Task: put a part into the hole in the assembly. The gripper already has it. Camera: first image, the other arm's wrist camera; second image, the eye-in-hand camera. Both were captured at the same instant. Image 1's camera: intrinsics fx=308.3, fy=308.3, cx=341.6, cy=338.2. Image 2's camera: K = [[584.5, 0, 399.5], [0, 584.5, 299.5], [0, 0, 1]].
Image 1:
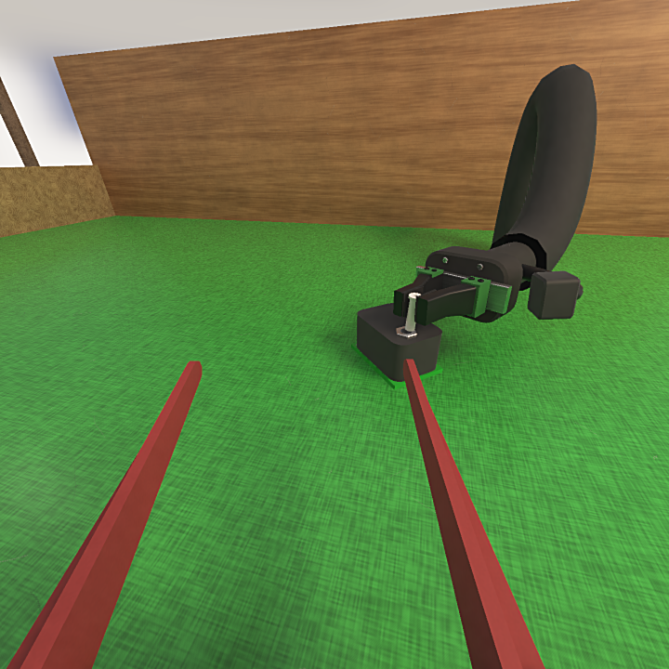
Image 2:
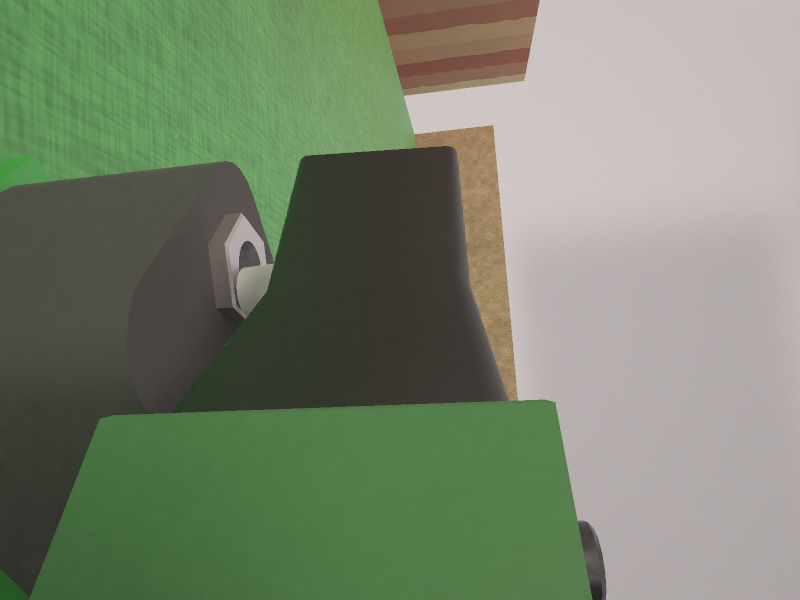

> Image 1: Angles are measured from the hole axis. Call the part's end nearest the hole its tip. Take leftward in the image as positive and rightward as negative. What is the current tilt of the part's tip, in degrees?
3°

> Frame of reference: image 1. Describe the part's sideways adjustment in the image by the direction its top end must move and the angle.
Left, 3°

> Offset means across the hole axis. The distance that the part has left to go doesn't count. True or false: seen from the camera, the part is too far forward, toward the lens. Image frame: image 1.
False

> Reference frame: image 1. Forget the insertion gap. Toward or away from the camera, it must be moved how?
Toward the camera

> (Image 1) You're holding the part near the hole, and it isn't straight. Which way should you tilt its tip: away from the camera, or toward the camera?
toward

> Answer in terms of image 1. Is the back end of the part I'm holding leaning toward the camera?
Yes.

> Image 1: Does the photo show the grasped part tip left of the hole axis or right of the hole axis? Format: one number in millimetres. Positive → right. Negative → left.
3

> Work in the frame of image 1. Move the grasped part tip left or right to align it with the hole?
Left
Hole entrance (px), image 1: (406, 331)
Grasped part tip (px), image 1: (409, 328)
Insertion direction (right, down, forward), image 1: [0.01, 0.86, 0.51]
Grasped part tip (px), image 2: (248, 293)
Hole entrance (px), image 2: (251, 271)
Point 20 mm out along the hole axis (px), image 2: (374, 259)
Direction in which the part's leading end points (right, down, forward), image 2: [-0.98, 0.12, 0.17]
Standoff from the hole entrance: 0 mm
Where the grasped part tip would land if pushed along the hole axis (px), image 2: (245, 293)
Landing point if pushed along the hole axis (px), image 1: (409, 329)

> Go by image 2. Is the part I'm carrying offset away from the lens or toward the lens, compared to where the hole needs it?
It's offset toward the lens.

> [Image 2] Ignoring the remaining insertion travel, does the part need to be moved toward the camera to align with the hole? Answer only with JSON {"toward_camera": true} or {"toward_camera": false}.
{"toward_camera": false}

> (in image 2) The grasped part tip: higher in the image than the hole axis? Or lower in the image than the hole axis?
Lower

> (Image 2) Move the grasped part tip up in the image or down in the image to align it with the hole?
Up
